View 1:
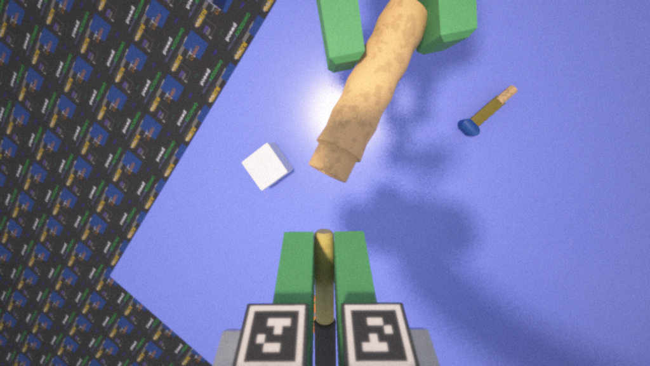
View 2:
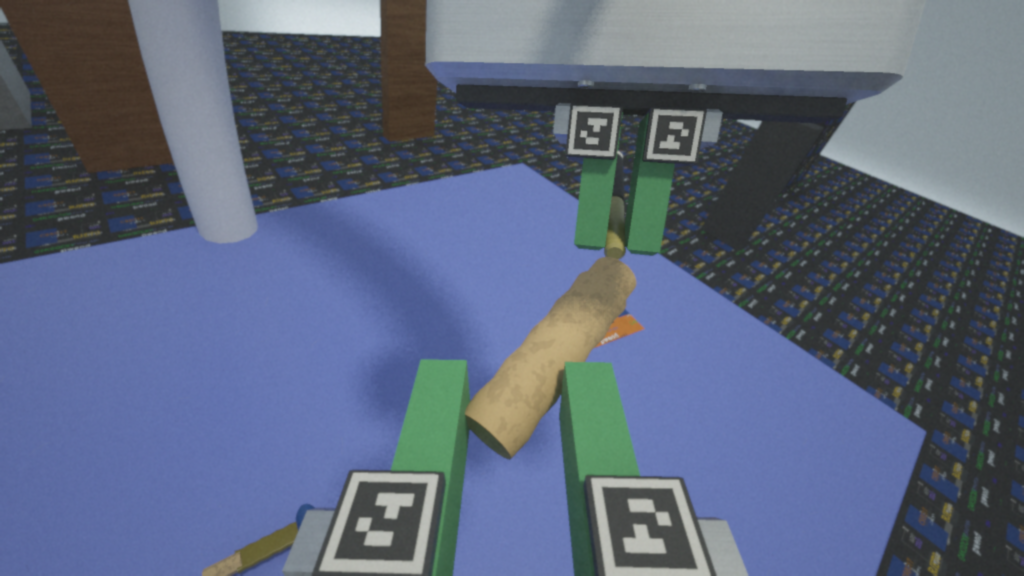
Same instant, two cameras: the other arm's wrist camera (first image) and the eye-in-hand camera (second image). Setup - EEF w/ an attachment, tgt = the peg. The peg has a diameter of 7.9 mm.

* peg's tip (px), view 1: (323, 231)
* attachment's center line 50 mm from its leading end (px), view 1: (390, 47)

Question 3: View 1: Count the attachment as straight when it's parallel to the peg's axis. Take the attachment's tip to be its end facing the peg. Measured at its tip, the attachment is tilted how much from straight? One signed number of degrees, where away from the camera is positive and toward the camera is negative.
-12.6°

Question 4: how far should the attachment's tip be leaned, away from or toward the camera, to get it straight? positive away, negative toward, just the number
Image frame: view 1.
+12.6°
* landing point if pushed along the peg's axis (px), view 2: (614, 234)

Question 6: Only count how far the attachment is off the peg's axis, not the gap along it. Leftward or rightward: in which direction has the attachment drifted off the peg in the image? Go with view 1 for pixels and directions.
Rightward

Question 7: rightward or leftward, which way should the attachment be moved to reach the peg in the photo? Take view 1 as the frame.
leftward
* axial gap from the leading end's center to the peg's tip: 24.0 mm
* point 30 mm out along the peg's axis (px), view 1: (322, 154)
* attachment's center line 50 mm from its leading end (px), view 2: (517, 397)
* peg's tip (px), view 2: (614, 253)
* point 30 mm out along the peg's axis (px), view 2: (615, 307)
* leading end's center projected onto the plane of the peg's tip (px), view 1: (327, 239)
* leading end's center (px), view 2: (615, 274)
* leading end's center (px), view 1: (326, 173)

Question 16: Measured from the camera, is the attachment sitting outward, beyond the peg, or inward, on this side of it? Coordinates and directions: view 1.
Inward

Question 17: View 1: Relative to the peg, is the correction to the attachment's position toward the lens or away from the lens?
Away from the lens
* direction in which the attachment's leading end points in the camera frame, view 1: [-0.45, 0.89, -0.03]

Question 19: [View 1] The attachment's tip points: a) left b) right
a

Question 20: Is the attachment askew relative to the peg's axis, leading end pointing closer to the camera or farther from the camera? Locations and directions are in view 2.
closer
